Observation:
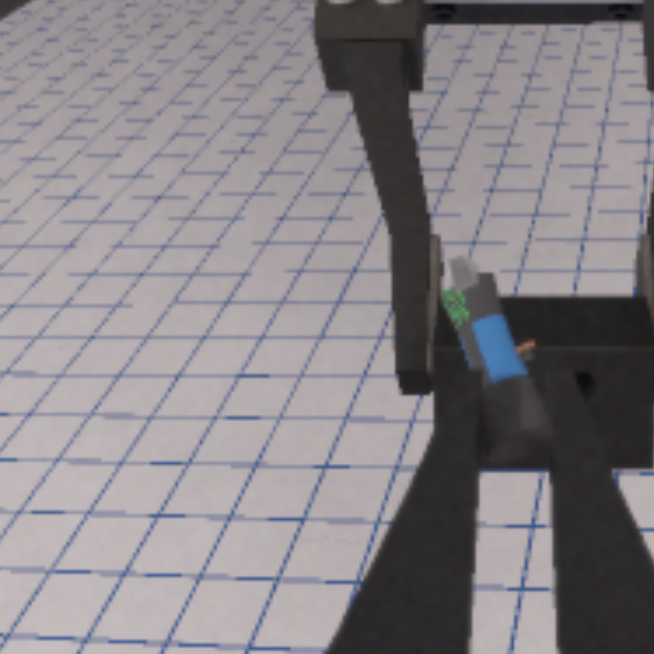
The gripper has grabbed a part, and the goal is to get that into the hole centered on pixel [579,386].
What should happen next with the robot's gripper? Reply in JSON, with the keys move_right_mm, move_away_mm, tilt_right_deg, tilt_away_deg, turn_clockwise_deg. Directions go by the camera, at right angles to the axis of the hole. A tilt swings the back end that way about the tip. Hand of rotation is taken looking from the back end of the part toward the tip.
{"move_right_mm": 15.0, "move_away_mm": 20.0, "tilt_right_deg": -9, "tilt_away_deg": 5, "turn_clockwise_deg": 22}
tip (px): (460,269)
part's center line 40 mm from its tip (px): (513,412)
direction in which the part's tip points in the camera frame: [-0.17, -0.20, 0.96]
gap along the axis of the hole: 4.6 mm
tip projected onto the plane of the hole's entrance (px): (462,254)
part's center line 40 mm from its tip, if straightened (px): (445,448)
